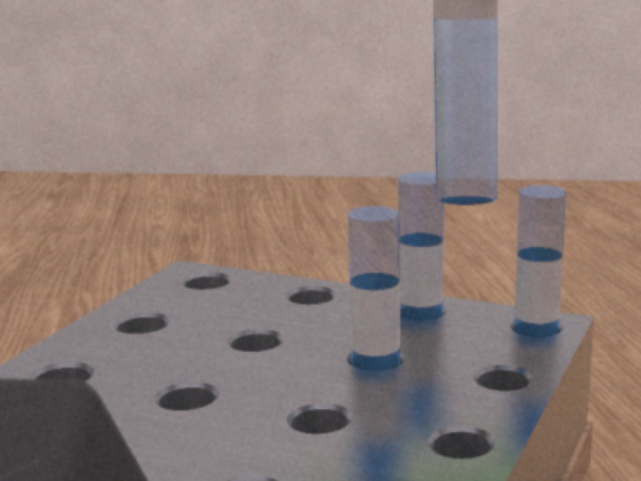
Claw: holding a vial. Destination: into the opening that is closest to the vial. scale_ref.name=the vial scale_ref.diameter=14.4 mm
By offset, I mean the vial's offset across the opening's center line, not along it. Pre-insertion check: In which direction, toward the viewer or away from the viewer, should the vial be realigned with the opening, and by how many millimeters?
Away from the viewer, 1.1 mm
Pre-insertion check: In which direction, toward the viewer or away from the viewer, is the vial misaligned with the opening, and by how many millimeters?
Toward the viewer, 1.1 mm
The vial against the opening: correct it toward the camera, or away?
away
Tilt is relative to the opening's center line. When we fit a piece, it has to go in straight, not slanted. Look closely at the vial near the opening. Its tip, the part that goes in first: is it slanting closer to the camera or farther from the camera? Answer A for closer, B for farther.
A
